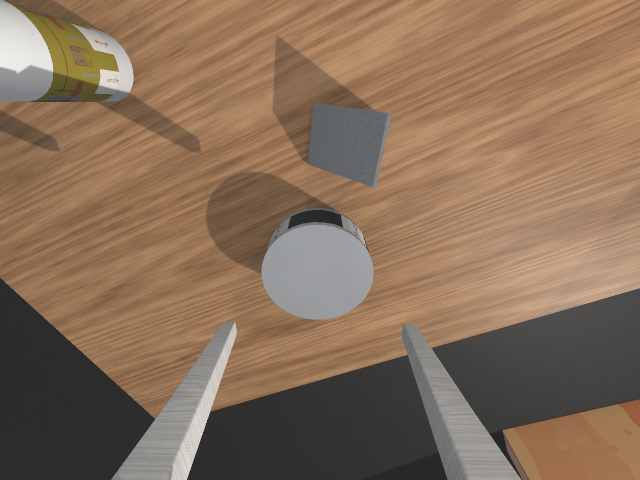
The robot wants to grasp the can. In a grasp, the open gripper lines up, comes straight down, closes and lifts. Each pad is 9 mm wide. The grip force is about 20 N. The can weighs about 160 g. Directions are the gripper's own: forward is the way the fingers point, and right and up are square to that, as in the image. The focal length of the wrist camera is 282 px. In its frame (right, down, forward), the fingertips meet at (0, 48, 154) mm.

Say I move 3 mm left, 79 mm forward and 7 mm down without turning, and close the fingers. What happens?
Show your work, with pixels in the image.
Open fingertips: (260, 263) and (372, 264)
Their height above the table: 19 mm
Way in: clear.
The fingers overlap it by 16 mm from their tips.
Width at the pads: 84 mm
Once gripped, the pads press on it head-on.
Weight: about 160 g
Center of mass: (317, 264), 1 mm horizontally from the middle of where it's gripped
The pads can hold that.
Answer: It's held firmly, and lifts cleanly.

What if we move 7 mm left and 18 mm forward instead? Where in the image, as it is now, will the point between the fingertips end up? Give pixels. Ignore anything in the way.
(307, 307)

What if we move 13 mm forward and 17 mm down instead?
(319, 333)

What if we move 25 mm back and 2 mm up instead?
(318, 364)

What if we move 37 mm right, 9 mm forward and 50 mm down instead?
(374, 377)
